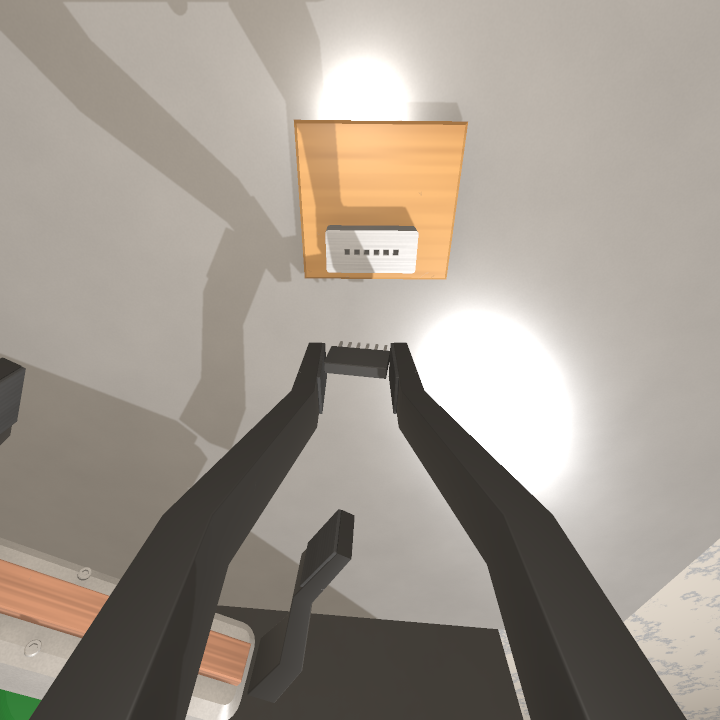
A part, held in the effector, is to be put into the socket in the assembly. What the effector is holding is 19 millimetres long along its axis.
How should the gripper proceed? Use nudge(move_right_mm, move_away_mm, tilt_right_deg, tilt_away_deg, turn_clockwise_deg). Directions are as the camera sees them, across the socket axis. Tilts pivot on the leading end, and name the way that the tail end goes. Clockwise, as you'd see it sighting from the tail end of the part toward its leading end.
nudge(4.9, -33.5, 10, 1, 0)
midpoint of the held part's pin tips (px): (363, 344)
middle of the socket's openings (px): (371, 252)
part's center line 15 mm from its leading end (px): (356, 364)
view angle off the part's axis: 30 deg
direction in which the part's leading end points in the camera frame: [0.17, -0.51, 0.84]
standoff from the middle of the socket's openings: 7.5 mm
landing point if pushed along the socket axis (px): (363, 335)
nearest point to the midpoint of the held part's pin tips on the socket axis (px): (372, 258)
